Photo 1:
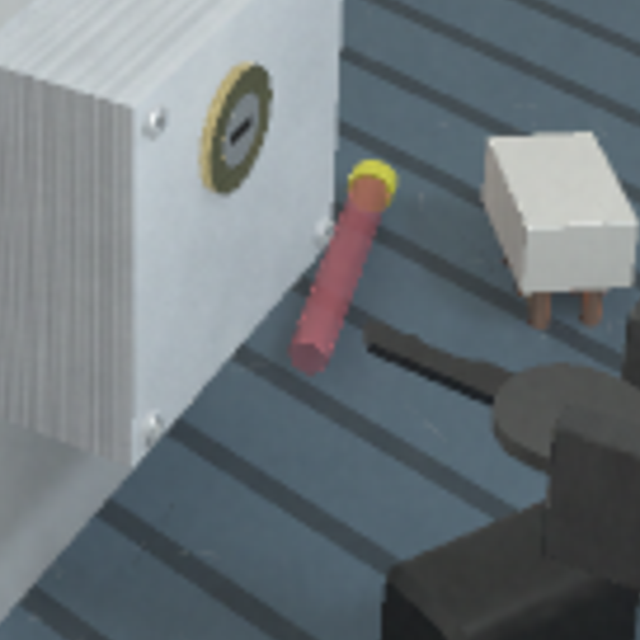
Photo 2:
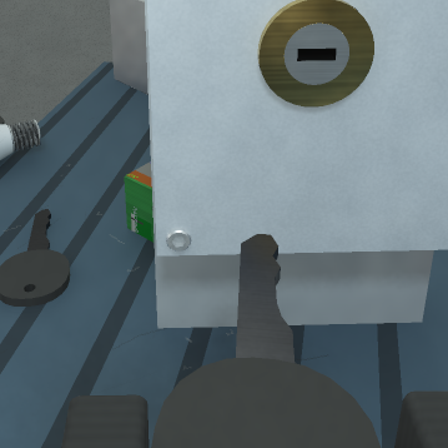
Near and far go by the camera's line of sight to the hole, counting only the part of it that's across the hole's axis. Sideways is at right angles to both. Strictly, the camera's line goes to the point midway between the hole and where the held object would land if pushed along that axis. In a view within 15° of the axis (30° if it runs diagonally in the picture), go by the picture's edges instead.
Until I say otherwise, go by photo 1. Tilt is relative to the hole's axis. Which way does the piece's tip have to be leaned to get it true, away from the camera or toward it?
Toward
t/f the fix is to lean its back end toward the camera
false
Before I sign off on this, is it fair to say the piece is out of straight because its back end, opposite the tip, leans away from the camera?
No
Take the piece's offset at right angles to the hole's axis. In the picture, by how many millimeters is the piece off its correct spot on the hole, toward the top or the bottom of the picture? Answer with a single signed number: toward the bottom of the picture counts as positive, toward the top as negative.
+26.9 mm
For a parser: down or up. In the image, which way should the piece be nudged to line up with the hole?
up
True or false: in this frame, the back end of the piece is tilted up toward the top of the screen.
False
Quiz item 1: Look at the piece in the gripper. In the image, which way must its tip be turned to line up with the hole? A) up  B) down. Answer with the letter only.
B
